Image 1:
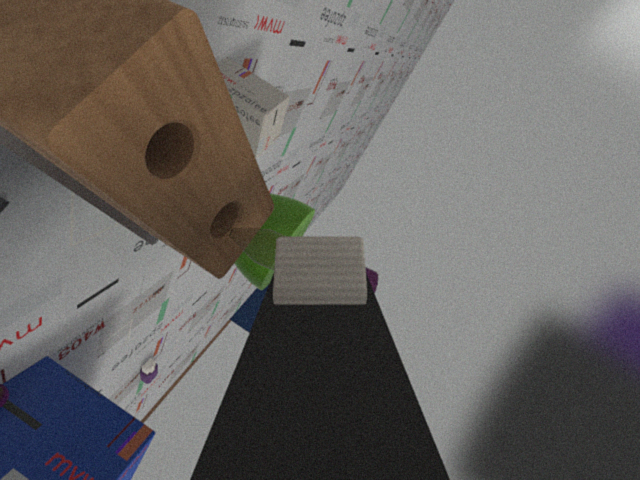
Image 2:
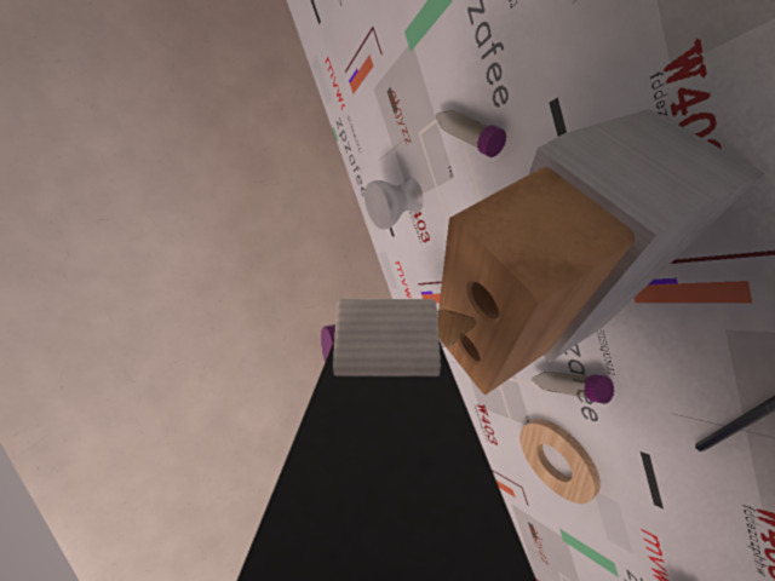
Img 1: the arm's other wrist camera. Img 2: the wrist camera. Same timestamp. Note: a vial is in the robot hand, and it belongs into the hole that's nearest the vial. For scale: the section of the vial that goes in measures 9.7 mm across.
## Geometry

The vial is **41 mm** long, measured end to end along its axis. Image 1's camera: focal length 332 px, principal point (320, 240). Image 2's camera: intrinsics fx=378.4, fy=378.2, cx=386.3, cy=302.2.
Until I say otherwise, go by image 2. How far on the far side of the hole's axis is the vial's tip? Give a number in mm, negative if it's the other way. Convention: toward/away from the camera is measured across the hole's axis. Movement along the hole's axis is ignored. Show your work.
Image 2: leading end at (473, 321), hole at (482, 302)
Image 1: leading end at (231, 232), hole at (227, 222)
Let g be the gap along the axis, d the offset away from image 2's camera, and s the offset downward in image 2
s ≈ 3.1 mm
In image 2 it looks 4.8 mm out along the axis: 0.9 g + 0.43 d - 0.01 s = 4.8
In image 1 it looks 2.2 mm out along the axis: 0.87 g - 0.42 d - 0.25 s = 2.2
Solving: g = 4.4 mm, d = 2.0 mm
So: +2.0
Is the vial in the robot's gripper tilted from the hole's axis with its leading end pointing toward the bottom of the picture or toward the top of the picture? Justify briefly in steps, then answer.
Leading end at (473, 321)
30 mm back along its center line: (371, 343)
If it were straight, that would be at (379, 381)
The difference has a component of 35.7 px toward the top of the picture
At about 4.09 px/mm, that's 35.7 / 4.09 = 8.7 mm
Its rear end leans asin(8.7 / 30) = 17° that way, so its leading end points toward the bottom of the picture
So: Down
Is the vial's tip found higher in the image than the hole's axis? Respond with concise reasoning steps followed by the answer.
Leading end at (473, 321), hole at (482, 302)
Gap along the axis ≈ 4.4 mm
Pushed straight in, it lands at (486, 313)
Its miss has a component of 11.6 px toward the bottom of the picture
Scale that way ≈ 3.73 px/mm
Offset = 11.6 / 3.73 = 3.1 mm
So: No
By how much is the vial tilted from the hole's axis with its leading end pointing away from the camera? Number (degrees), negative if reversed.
+14
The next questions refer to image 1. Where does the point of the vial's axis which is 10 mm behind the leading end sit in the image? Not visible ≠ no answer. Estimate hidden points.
(266, 247)
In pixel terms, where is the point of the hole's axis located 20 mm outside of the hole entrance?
(286, 257)
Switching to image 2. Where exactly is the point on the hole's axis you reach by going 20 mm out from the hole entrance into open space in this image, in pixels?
(421, 340)
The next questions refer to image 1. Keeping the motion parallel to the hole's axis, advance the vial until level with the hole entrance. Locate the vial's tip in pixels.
(218, 224)
